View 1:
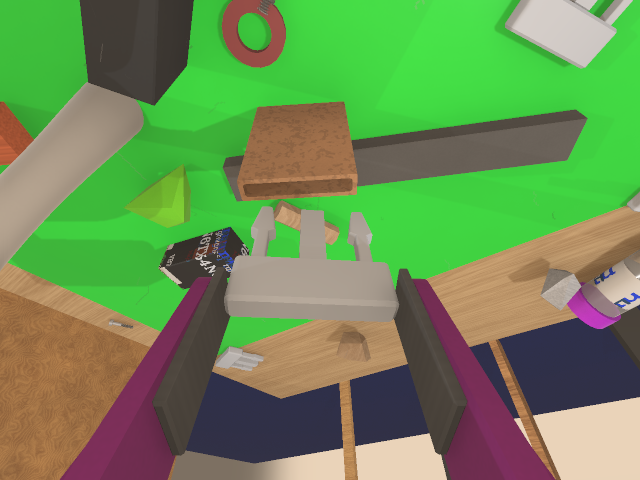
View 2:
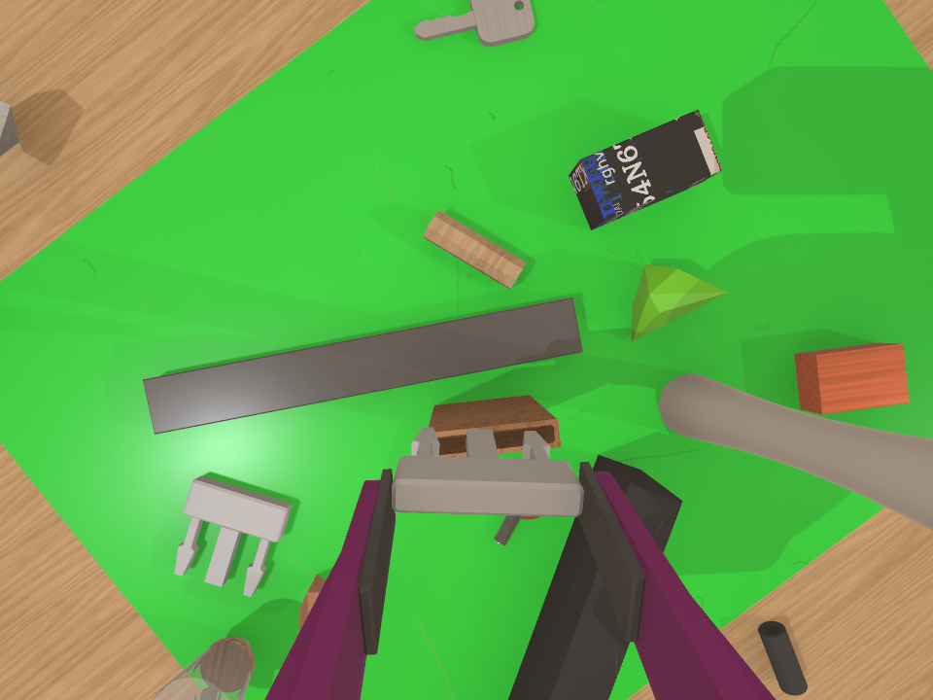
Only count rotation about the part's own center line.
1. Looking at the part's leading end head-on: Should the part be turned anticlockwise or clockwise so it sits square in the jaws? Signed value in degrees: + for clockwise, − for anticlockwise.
3.8
